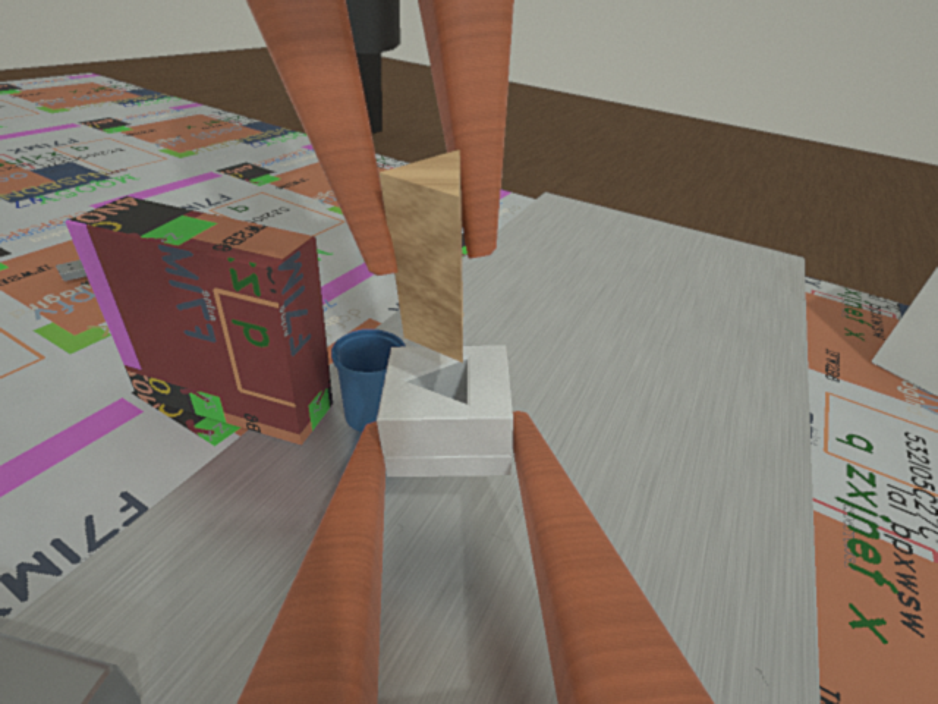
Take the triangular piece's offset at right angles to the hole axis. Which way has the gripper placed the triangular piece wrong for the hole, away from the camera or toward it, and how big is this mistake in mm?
Toward the camera, 4.3 mm.
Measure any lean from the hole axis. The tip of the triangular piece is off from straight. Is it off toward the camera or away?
away
